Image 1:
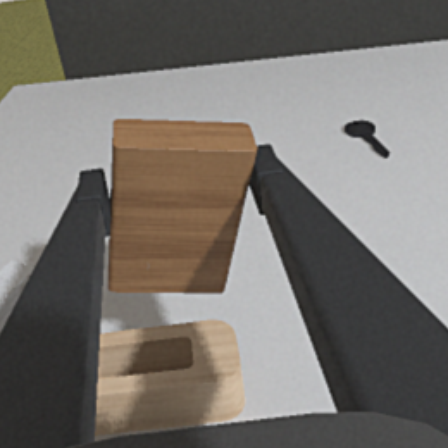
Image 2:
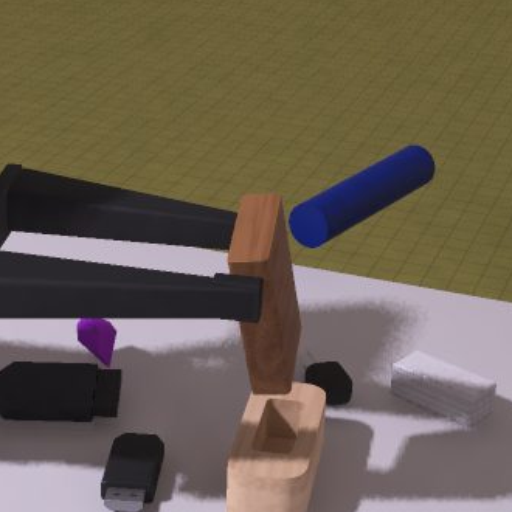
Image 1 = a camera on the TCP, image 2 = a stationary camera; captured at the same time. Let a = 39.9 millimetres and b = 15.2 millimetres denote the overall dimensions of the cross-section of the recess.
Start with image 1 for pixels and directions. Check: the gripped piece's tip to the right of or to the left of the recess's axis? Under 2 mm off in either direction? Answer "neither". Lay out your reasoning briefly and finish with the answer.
Tip at (165, 277), recess at (138, 357)
Gap along the axis ≈ 36.3 mm
Pushed straight in, it lands at (180, 352)
Its miss has a component of 42.5 px right
Scale that way ≈ 2.73 px/mm
Offset = 42.5 / 2.73 = 15.6 mm
Answer: Right
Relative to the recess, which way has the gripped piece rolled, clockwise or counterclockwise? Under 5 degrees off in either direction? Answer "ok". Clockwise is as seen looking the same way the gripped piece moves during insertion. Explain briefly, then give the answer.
Across its tip, its midline runs from (107, 276) to (222, 277)
Matched to the recess, that would run from (107, 275) to (223, 279)
So it's rolled about 2° counterclockwise
Answer: ok
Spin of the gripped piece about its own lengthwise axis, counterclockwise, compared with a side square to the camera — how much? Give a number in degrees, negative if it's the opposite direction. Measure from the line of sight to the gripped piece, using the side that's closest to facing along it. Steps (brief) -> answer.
Across its tip, its midline runs from (107, 276) to (222, 277)
Square to the camera, that would run from (108, 269) to (223, 285)
So it's rolled about 9° counterclockwise
Answer: 9
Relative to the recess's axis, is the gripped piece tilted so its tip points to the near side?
No
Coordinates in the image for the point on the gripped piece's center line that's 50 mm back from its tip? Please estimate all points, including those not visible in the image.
(181, 157)
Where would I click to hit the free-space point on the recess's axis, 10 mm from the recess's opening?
(133, 338)
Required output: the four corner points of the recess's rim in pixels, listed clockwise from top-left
(87, 348), (191, 335), (194, 367), (83, 381)
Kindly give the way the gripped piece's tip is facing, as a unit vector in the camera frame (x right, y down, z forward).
[-0.06, 0.78, 0.62]
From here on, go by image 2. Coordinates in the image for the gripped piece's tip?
(277, 359)
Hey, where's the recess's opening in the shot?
(279, 425)
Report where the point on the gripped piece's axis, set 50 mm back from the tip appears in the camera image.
(258, 245)
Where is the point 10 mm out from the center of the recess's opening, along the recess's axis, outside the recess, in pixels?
(280, 402)
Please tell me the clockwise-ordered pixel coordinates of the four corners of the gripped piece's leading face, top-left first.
(264, 325), (302, 324), (290, 394), (251, 395)
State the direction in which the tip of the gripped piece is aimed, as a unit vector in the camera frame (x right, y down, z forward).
[0.15, 0.76, 0.63]
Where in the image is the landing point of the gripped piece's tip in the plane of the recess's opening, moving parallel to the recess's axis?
(272, 446)
